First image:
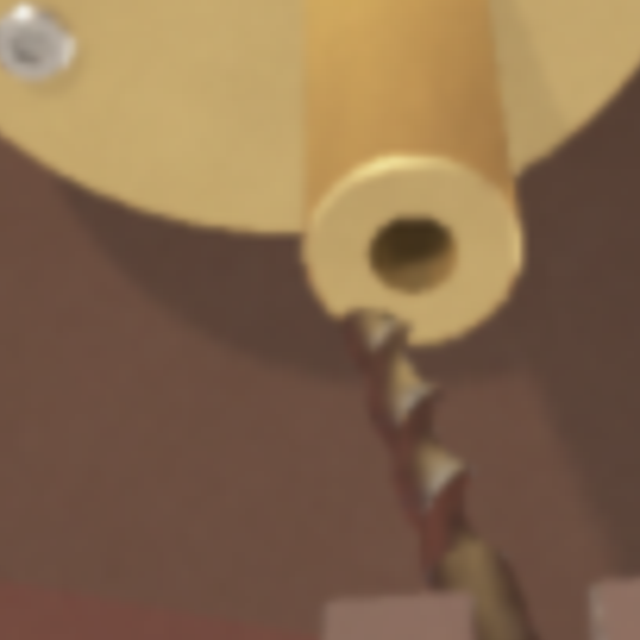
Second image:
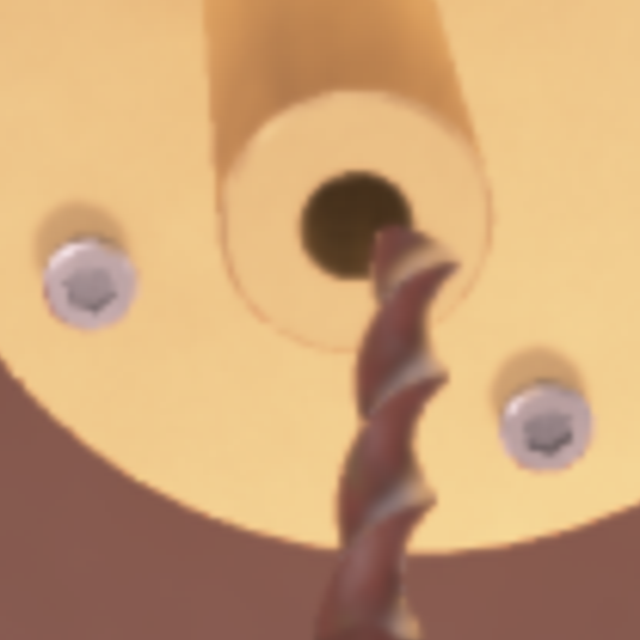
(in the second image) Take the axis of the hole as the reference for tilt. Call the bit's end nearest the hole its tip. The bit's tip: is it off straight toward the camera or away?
Toward, by 7.4°.
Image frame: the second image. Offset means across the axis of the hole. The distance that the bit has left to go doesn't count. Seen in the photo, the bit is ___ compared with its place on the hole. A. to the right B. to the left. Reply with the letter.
A
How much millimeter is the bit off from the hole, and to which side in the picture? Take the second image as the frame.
2.6 mm to the right
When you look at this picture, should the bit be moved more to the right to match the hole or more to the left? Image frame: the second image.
left
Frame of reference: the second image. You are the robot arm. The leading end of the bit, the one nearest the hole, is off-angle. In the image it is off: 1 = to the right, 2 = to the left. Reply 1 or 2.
1
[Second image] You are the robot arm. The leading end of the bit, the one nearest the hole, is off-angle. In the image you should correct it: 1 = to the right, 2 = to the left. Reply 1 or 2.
2
